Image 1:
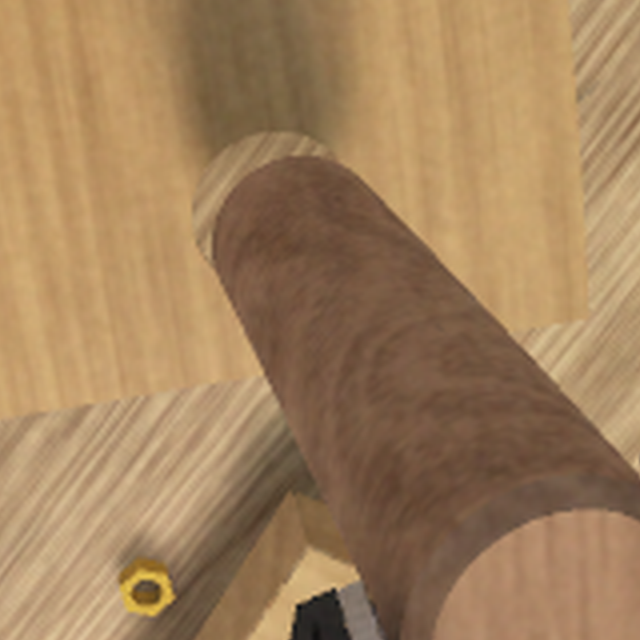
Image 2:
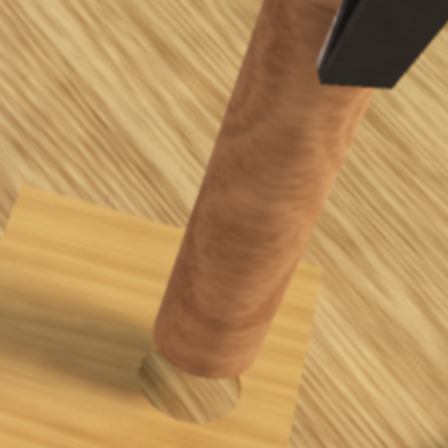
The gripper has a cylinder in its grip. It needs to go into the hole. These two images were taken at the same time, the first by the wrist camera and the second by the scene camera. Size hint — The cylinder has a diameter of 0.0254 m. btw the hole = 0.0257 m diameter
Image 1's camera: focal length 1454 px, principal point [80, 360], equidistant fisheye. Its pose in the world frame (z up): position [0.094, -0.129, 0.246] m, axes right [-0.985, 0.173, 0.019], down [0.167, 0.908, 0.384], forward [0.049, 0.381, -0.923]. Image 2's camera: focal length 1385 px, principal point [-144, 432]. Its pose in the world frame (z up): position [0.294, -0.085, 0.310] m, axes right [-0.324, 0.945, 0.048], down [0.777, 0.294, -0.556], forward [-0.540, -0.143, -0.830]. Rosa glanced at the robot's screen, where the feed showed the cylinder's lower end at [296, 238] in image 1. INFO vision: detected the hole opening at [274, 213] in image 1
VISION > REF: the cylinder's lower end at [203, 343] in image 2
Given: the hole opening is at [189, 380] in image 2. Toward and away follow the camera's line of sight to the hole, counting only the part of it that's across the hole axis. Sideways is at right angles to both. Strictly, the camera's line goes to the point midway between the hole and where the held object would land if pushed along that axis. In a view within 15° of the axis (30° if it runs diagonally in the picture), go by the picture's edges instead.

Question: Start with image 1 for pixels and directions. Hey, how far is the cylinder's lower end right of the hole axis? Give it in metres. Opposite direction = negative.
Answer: 0.0012

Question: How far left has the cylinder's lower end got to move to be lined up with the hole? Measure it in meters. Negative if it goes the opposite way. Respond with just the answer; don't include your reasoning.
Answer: 0.0012

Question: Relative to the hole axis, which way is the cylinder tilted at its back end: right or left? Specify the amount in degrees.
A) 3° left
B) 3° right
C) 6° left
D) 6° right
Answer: B
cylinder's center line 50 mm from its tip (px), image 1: [385, 366]
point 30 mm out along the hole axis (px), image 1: [307, 278]
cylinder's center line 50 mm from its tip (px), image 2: [262, 191]
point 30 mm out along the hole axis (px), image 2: [221, 304]
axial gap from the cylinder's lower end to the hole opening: 0.0137 m
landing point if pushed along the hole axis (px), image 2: [189, 377]
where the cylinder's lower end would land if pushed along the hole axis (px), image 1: [282, 210]
